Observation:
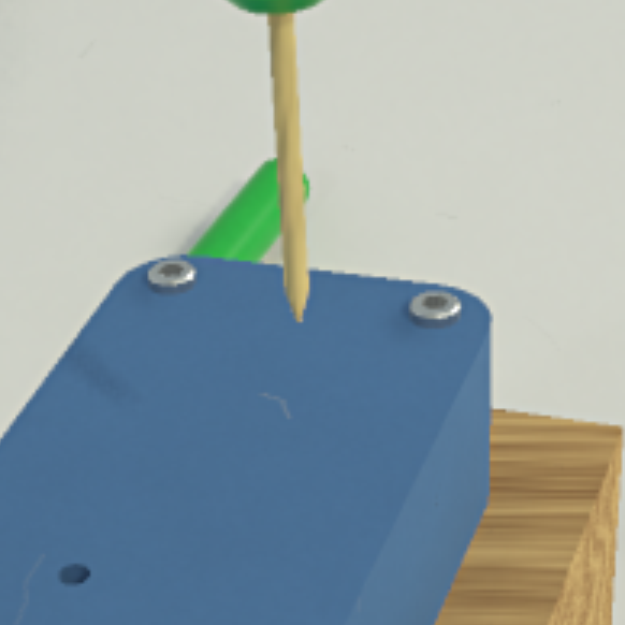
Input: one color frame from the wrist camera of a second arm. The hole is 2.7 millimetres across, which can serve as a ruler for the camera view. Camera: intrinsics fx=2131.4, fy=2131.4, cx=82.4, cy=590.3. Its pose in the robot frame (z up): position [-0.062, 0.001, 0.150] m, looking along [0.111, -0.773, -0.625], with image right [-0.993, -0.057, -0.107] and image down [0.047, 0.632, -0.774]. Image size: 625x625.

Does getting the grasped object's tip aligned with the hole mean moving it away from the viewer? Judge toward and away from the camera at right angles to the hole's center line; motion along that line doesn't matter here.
Yes
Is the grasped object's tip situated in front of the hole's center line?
Yes
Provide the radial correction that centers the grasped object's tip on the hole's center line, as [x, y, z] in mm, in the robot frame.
[19.4, -0.4, 0.0]
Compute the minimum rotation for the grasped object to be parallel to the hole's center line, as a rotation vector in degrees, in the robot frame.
[-1, 0, 0]
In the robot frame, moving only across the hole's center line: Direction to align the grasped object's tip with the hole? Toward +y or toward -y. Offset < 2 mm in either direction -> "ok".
ok
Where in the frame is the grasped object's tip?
[298, 321]
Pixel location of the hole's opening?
[73, 574]
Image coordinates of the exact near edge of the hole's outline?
[74, 584]
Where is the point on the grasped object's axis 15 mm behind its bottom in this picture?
[288, 136]
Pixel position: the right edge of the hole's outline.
[90, 573]
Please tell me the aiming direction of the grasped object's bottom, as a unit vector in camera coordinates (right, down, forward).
[0.11, 0.78, 0.61]
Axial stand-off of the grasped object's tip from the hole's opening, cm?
2.3 cm
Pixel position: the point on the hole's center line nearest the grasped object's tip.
[39, 334]
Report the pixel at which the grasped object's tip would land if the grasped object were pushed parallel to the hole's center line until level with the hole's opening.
[311, 565]
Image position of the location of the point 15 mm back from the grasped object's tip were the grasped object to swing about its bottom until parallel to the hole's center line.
[289, 138]
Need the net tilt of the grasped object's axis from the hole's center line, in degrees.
1
